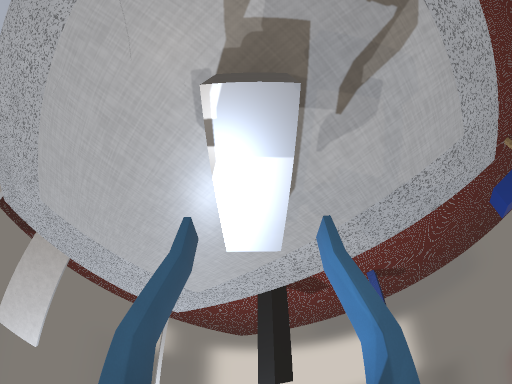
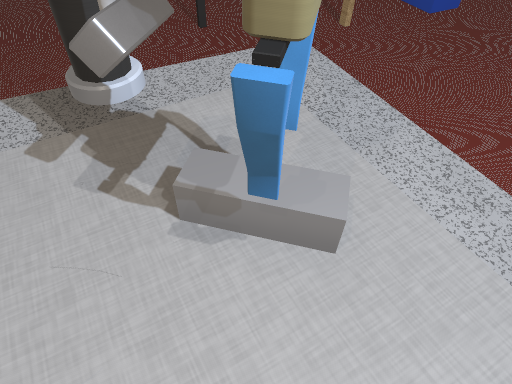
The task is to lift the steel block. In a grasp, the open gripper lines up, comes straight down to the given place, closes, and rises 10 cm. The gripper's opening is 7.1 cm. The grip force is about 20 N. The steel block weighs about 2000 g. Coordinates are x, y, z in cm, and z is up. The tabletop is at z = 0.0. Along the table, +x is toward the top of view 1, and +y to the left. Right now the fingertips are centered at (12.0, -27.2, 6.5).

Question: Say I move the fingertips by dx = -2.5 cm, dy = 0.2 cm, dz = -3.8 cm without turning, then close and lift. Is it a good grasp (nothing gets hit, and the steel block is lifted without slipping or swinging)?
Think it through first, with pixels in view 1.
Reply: Open fingertips: (209, 211) and (299, 211)
Their height above the table: 2.7 cm
Way in: clear.
The fingers overlap it by 1.5 cm from their tips.
Width at the pads: 4.5 cm
Once gripped, the pads press on it head-on.
Weight: about 2000 g
Center of mass: (252, 173), 3.2 cm horizontally from the middle of where it's gripped
That's more twist than the pads can resist.
Answer: No

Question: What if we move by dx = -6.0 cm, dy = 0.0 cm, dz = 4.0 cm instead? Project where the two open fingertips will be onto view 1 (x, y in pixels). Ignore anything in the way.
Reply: (207, 323) and (307, 322)

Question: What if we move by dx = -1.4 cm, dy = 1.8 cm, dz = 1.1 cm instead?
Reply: (169, 255) and (288, 258)

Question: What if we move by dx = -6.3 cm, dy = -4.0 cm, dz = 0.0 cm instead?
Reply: (262, 277) and (345, 271)

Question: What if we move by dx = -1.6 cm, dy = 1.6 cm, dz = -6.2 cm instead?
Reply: (196, 184) and (279, 183)

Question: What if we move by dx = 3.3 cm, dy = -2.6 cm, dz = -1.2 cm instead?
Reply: (238, 168) and (369, 169)

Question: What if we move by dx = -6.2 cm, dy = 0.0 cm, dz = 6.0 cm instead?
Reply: (204, 348) and (309, 347)

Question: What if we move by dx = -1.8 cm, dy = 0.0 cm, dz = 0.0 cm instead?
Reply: (201, 246) and (312, 245)
